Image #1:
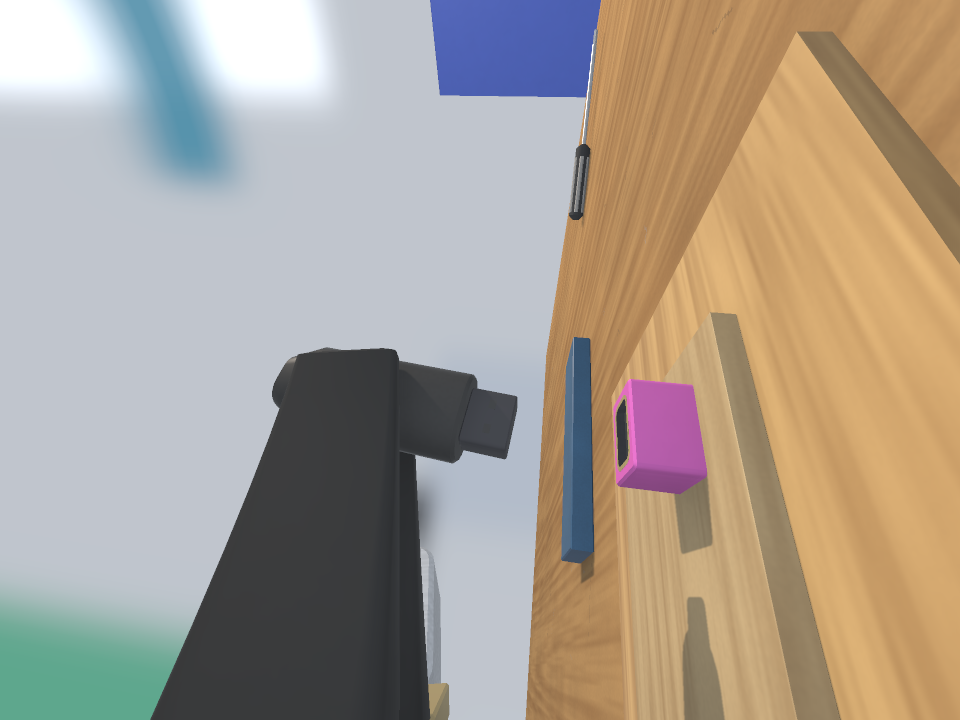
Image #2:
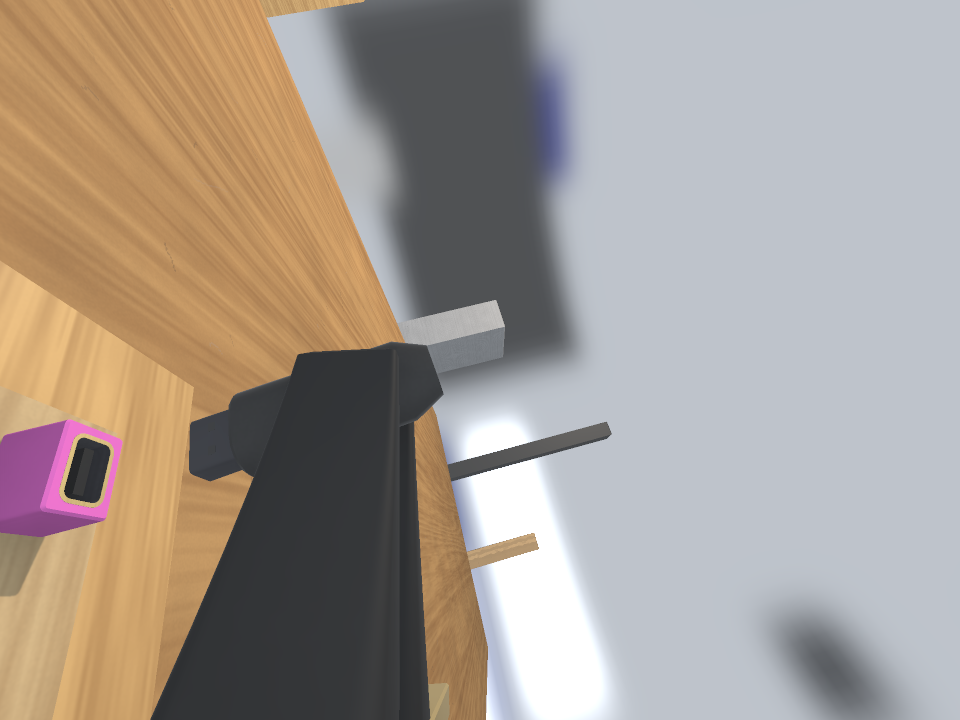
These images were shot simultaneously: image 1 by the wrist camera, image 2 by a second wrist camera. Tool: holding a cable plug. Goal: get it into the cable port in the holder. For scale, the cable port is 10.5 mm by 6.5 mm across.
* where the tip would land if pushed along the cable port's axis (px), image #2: (89, 479)

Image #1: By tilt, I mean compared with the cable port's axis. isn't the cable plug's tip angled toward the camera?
yes

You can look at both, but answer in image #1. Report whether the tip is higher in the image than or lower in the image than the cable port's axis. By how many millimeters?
1.2 mm lower
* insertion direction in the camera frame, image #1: [0.99, 0.09, -0.12]
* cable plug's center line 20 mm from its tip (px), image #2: (313, 412)
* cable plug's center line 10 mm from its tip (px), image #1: (456, 416)
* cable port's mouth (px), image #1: (622, 432)
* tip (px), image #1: (512, 427)

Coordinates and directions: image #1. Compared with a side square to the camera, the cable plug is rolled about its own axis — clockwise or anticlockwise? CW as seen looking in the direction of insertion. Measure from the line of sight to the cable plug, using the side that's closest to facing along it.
anticlockwise
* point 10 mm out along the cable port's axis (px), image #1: (562, 426)

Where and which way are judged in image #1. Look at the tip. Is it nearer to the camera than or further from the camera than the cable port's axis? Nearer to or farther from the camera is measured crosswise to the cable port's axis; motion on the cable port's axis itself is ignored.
nearer
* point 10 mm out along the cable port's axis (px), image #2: (149, 454)
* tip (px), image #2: (200, 451)

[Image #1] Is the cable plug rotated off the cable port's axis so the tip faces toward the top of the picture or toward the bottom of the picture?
down
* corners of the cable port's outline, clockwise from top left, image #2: (79, 435), (111, 447), (98, 504), (61, 497)
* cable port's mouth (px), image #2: (88, 470)
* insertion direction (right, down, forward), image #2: [-0.97, 0.24, -0.09]
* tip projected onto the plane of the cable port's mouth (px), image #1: (623, 440)
